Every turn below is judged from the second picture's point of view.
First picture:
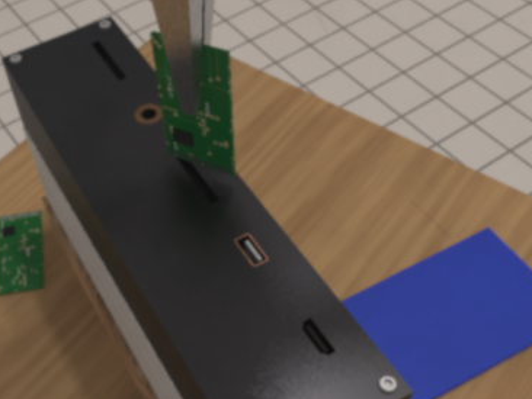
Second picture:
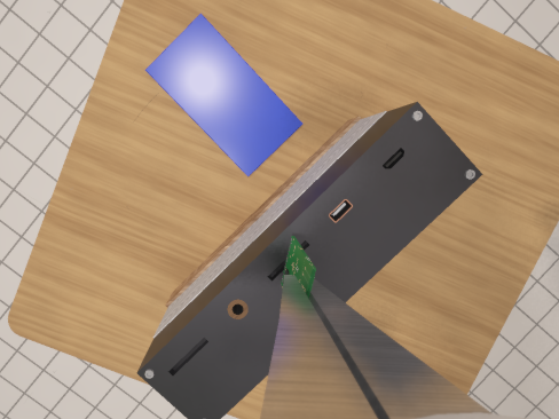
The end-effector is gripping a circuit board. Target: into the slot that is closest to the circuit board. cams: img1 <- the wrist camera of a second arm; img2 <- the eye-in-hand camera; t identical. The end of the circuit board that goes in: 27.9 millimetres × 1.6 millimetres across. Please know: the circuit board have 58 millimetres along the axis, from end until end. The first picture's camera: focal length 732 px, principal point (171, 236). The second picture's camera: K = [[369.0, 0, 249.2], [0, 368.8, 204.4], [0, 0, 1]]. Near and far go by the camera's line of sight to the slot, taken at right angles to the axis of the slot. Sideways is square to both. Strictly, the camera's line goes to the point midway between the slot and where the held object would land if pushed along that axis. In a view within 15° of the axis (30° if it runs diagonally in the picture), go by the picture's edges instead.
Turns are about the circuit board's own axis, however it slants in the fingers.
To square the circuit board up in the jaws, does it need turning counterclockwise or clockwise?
Counterclockwise
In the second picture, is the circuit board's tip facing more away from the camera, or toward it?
Away
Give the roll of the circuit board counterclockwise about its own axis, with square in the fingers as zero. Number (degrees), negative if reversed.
-8
